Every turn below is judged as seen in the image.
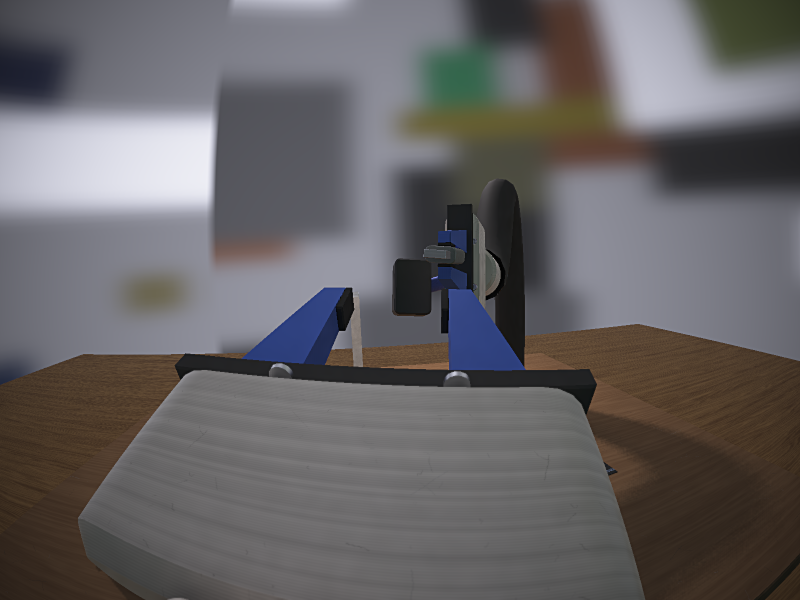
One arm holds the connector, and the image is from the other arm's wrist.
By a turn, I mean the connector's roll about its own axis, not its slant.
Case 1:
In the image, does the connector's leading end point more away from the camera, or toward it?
Toward
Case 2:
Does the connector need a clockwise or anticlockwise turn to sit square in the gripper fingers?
Anticlockwise
